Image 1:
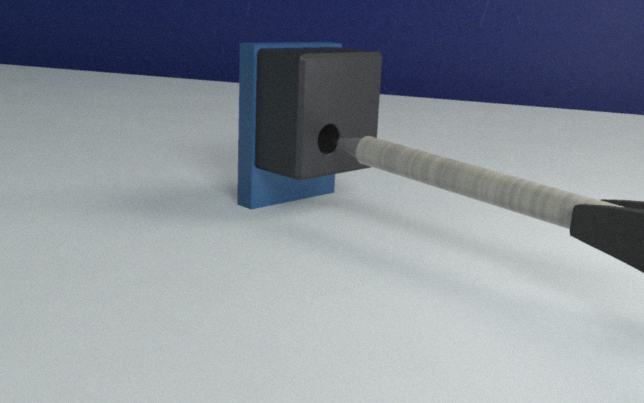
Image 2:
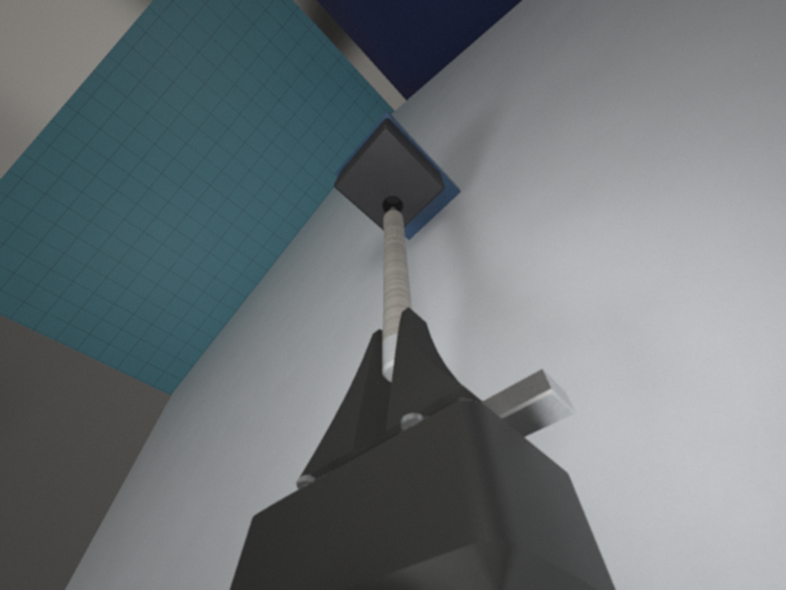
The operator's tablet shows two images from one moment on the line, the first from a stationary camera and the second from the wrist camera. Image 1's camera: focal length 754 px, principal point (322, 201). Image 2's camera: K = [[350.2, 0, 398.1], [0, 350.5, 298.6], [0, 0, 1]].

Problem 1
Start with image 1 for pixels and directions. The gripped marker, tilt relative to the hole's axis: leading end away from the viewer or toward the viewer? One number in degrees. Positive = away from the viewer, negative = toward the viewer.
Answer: -1
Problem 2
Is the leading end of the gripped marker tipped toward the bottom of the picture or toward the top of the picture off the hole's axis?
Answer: up
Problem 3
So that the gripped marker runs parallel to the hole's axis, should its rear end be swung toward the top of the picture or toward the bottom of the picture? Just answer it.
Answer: up
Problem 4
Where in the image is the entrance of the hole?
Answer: (329, 139)
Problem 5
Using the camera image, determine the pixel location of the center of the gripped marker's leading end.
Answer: (332, 140)
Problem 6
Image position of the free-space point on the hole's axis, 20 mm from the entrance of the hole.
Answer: (364, 147)
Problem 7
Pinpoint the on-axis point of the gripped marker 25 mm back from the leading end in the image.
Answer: (376, 153)
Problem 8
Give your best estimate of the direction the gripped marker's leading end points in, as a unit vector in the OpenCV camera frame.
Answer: [-0.69, -0.26, 0.67]
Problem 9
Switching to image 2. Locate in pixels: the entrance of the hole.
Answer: (392, 206)
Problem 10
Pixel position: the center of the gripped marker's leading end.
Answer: (392, 207)
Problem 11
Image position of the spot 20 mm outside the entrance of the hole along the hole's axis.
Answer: (392, 218)
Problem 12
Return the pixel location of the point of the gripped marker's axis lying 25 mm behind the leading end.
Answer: (393, 223)
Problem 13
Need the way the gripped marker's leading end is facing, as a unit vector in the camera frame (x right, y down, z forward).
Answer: [-0.03, -0.60, 0.80]
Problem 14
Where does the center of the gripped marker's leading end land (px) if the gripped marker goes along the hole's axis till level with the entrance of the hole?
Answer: (392, 206)
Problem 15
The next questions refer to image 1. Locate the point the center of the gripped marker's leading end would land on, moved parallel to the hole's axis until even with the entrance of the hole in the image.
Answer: (329, 139)
